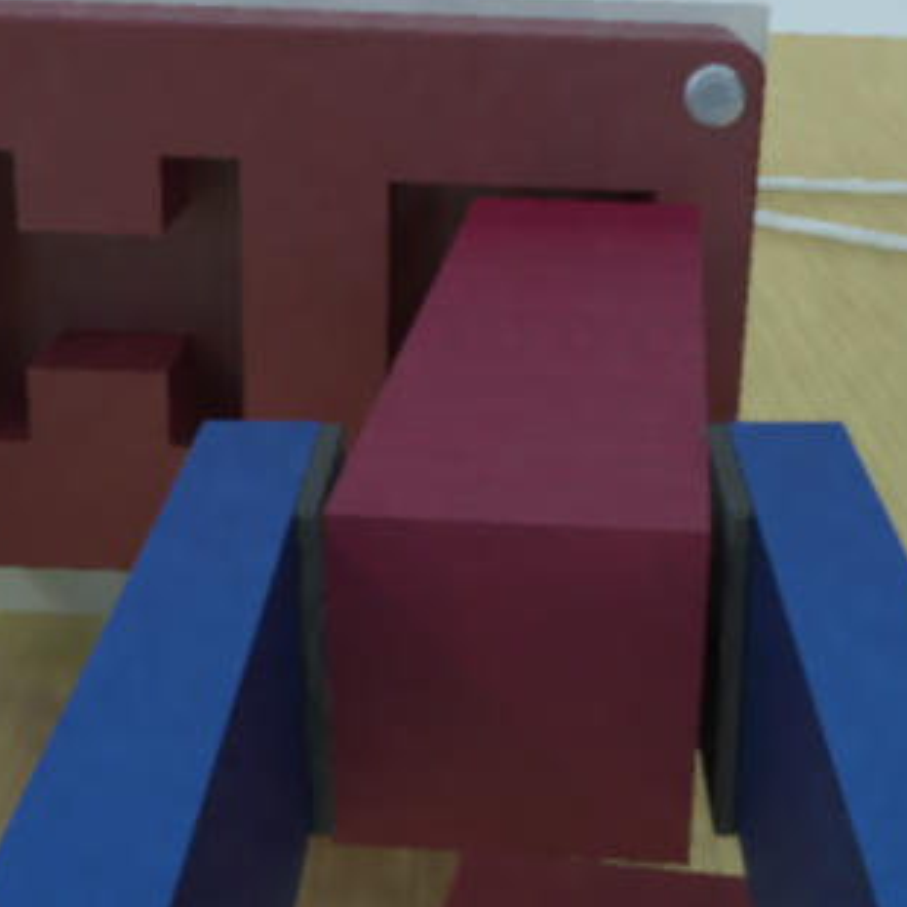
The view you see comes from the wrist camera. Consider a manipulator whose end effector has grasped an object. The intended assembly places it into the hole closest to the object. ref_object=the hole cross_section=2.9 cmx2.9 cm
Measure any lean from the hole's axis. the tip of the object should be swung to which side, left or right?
left
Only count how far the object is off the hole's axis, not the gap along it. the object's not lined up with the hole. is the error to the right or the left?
to the right
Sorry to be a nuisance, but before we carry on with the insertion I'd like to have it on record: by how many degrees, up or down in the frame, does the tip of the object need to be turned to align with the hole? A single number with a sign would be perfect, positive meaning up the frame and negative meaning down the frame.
-2°
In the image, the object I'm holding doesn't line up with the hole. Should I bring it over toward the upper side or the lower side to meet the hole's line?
lower
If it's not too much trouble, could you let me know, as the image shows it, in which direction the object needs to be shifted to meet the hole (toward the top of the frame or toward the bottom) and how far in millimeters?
Toward the bottom of the frame, 1.5 mm
